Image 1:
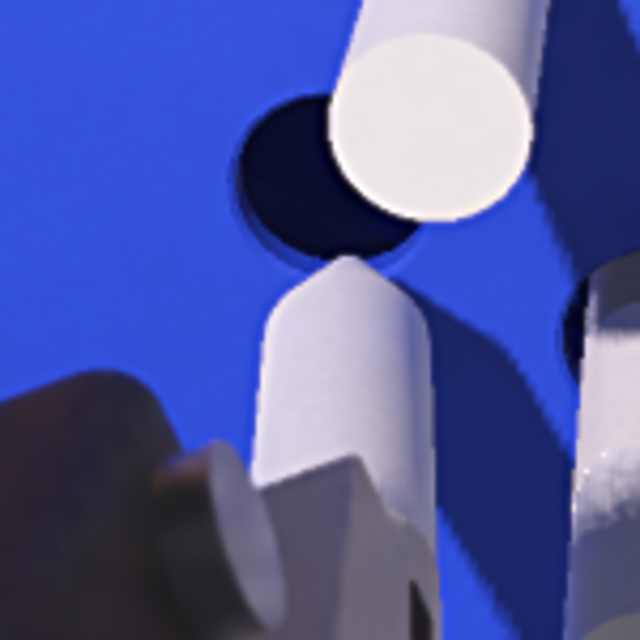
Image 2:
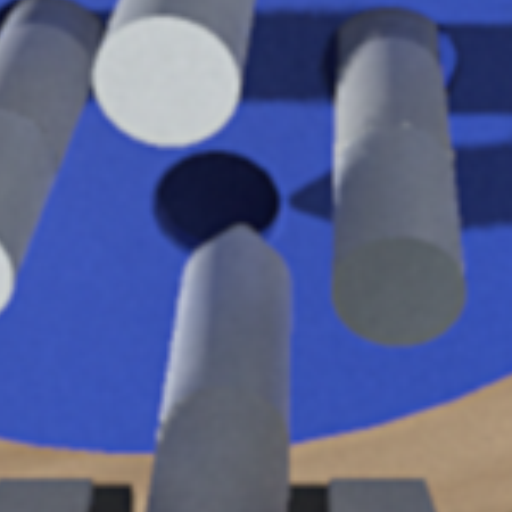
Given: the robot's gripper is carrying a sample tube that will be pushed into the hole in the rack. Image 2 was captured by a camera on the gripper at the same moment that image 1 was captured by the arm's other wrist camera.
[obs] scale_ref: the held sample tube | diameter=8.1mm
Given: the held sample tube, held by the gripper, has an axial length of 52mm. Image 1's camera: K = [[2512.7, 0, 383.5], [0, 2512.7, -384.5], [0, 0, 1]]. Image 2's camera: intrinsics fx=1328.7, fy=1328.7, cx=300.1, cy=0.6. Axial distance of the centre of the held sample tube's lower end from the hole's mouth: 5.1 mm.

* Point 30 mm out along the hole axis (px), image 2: (171, 474)
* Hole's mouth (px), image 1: (332, 191)
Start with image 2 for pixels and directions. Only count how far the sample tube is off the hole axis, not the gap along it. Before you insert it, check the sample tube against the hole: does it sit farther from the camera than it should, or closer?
Closer
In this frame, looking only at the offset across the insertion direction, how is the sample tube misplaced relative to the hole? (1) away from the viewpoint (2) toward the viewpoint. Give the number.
2
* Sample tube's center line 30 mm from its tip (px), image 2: (219, 488)
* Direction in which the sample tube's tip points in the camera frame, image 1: [0.00, -0.24, 0.97]
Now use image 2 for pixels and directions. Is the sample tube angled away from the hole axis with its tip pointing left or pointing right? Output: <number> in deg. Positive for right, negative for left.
-1
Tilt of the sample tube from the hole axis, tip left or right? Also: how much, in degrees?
Left, 1 deg
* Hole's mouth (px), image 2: (218, 207)
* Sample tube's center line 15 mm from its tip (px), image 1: (344, 437)
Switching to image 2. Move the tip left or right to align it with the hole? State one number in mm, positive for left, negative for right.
2.2
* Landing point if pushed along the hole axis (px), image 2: (246, 200)
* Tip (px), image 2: (241, 236)
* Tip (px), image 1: (348, 273)
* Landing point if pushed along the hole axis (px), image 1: (361, 225)
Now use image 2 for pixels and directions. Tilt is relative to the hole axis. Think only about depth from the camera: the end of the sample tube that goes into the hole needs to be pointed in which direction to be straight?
Toward the camera
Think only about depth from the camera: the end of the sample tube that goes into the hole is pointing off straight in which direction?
Away from the camera
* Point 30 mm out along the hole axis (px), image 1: (235, 525)
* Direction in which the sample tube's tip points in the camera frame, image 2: [0.00, -0.32, 0.95]
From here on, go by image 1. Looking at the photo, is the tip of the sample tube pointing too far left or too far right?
It's pointing too far left.
